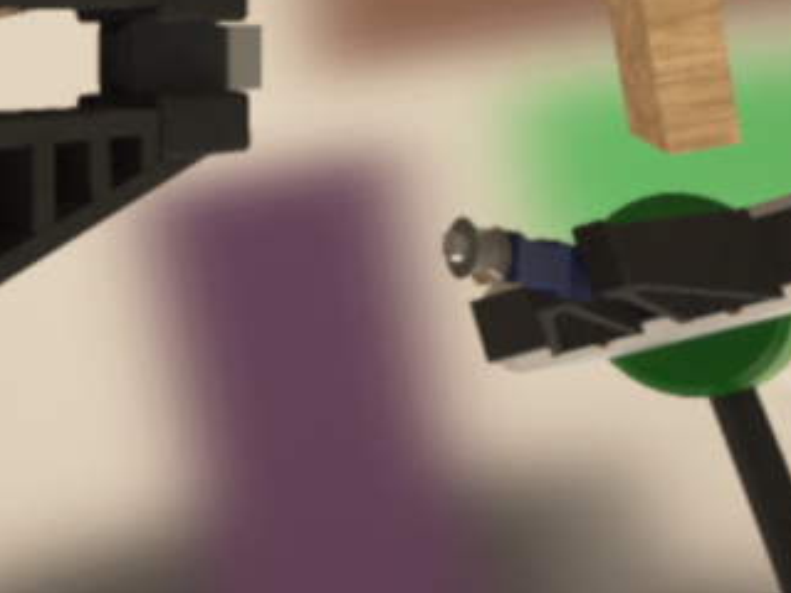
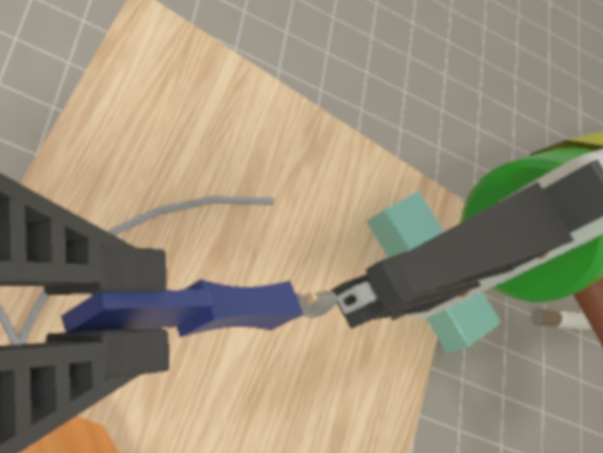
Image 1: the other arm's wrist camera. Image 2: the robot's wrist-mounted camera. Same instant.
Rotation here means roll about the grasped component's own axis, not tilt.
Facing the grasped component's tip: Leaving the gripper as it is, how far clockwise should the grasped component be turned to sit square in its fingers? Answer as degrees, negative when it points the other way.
-22
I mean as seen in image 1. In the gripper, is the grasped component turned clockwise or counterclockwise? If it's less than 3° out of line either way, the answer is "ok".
Clockwise
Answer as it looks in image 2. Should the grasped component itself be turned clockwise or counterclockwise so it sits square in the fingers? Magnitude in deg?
Clockwise, 22°
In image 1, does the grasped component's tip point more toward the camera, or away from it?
Toward
